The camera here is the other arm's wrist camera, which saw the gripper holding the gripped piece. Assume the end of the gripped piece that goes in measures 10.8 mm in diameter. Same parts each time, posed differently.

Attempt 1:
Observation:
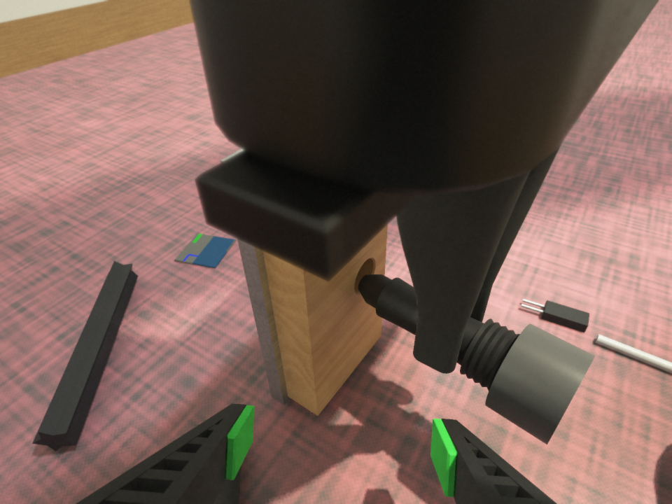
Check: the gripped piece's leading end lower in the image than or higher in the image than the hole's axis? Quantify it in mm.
lower, 2 mm
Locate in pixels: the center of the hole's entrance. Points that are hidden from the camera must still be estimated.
(365, 276)

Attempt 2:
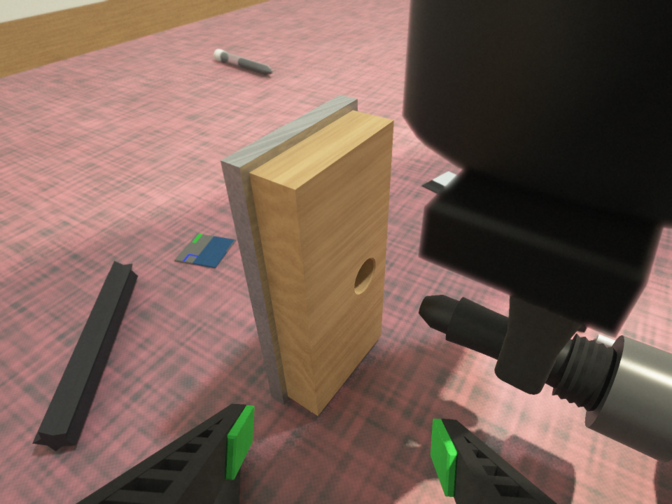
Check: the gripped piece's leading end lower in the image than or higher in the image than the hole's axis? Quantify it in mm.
lower, 1 mm
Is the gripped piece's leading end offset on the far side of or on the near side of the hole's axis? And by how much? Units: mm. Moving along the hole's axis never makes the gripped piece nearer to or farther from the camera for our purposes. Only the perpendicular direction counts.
near side, 1 mm
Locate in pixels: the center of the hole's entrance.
(365, 276)

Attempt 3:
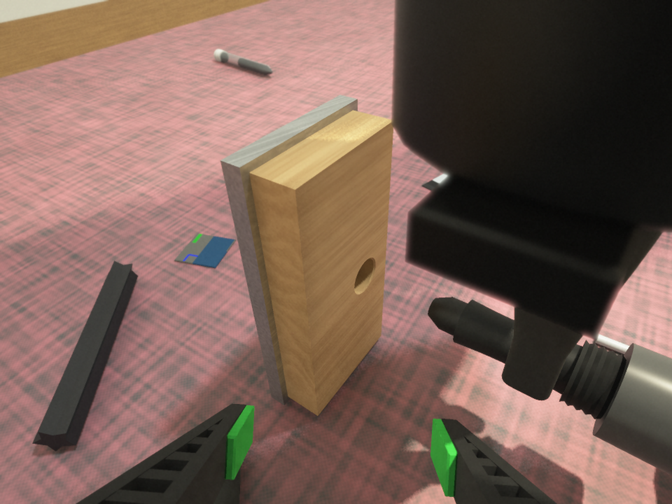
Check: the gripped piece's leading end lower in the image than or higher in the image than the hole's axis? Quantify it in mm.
0 mm
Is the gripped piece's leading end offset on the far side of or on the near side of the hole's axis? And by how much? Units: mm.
far side, 2 mm
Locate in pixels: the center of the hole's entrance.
(365, 276)

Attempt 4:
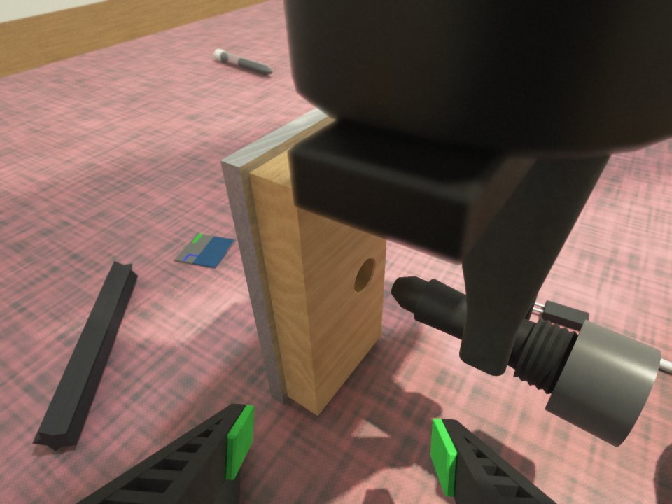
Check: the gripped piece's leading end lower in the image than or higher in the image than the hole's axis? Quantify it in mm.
higher, 1 mm
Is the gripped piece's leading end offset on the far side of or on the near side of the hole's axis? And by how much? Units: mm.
near side, 3 mm
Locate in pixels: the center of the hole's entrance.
(365, 276)

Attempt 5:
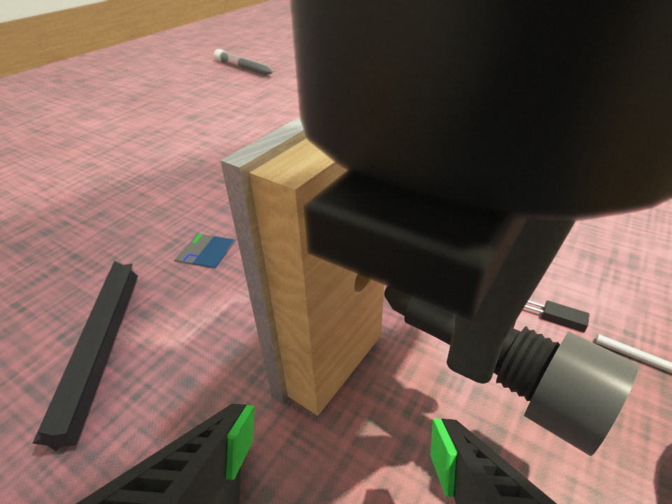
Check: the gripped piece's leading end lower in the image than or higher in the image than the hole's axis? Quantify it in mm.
lower, 1 mm
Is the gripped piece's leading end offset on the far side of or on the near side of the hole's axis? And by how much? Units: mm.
0 mm
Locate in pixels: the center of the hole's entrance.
(365, 276)

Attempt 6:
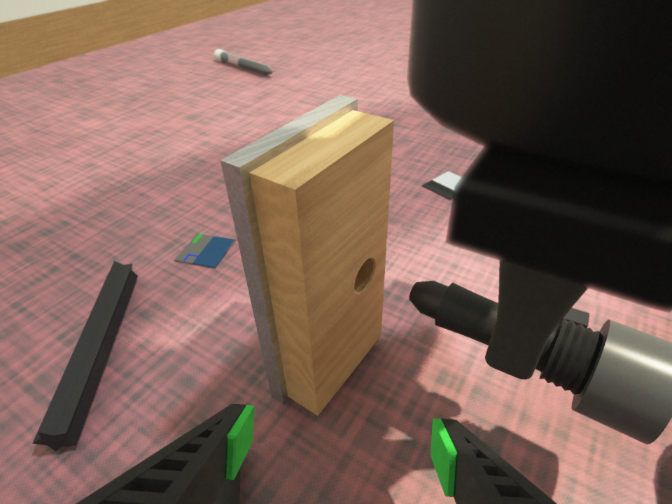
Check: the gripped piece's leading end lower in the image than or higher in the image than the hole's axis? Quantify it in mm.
higher, 2 mm
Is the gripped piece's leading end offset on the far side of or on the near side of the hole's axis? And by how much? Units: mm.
near side, 2 mm
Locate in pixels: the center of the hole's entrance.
(365, 276)

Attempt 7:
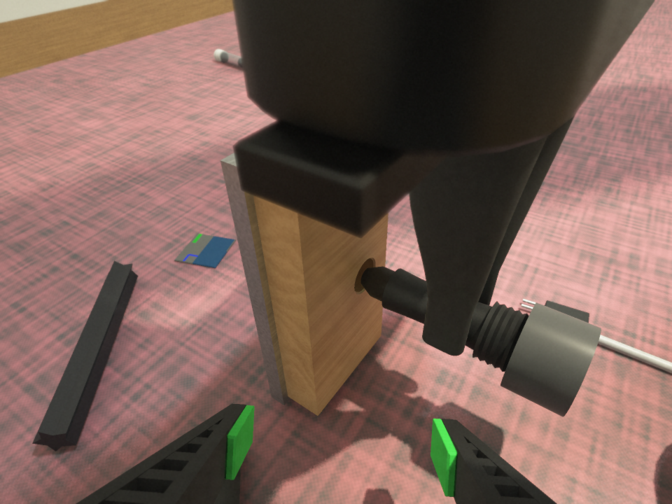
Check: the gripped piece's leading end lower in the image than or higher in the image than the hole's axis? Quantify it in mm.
0 mm
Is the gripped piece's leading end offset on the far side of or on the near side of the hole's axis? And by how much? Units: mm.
0 mm
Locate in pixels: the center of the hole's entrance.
(365, 276)

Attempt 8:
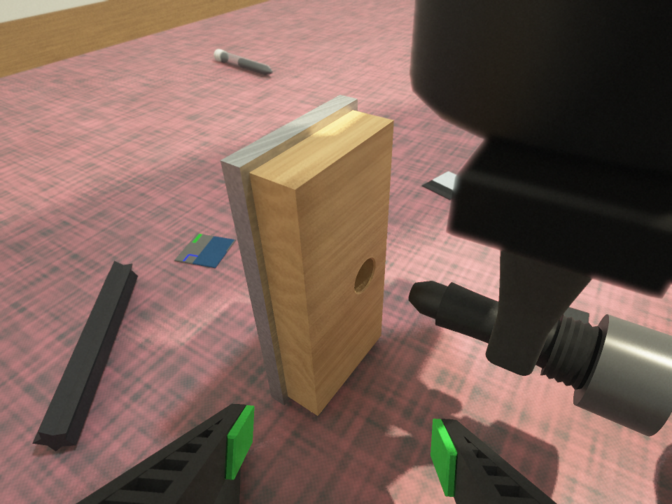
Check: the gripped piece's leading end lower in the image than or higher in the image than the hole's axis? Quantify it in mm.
higher, 2 mm
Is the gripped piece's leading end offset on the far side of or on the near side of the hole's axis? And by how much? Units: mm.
near side, 2 mm
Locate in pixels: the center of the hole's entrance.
(365, 276)
